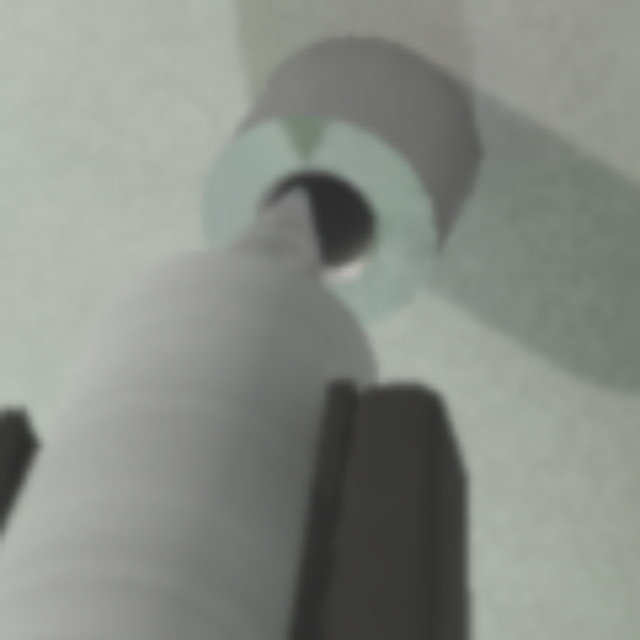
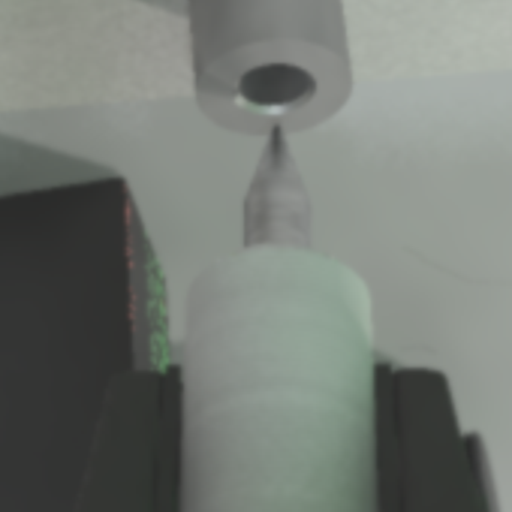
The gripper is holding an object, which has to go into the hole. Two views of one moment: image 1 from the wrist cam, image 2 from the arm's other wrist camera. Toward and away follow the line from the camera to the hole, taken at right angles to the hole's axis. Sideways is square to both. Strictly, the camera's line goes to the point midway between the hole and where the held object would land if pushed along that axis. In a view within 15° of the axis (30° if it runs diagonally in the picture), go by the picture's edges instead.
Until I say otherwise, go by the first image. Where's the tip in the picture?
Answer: (299, 193)
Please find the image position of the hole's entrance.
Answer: (318, 225)
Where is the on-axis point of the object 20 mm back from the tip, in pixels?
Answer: (212, 436)
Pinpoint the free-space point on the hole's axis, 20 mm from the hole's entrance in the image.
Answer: (191, 440)
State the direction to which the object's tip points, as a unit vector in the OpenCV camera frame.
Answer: [0.02, -0.49, 0.87]
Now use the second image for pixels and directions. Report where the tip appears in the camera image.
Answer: (276, 127)
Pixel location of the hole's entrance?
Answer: (274, 89)
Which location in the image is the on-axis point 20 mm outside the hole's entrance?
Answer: (300, 333)
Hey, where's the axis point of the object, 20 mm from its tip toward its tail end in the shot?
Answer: (278, 362)
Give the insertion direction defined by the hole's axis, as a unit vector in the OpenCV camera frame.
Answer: [-0.06, -0.81, 0.59]
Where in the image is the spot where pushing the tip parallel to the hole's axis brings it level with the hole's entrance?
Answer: (274, 109)
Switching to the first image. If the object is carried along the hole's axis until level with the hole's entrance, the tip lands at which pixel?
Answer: (308, 178)
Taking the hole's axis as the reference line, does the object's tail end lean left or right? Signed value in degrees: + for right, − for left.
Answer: +6.2
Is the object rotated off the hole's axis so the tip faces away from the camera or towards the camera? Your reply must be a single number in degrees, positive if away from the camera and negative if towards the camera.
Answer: -0.5
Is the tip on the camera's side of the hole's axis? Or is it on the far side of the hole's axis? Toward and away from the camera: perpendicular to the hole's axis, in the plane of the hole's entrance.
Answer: Camera's side
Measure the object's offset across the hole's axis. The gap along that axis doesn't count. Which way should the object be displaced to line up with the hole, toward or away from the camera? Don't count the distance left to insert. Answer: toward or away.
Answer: away
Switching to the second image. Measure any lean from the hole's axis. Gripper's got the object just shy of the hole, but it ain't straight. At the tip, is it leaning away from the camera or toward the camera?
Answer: Away
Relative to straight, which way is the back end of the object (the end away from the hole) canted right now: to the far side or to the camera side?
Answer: Camera side
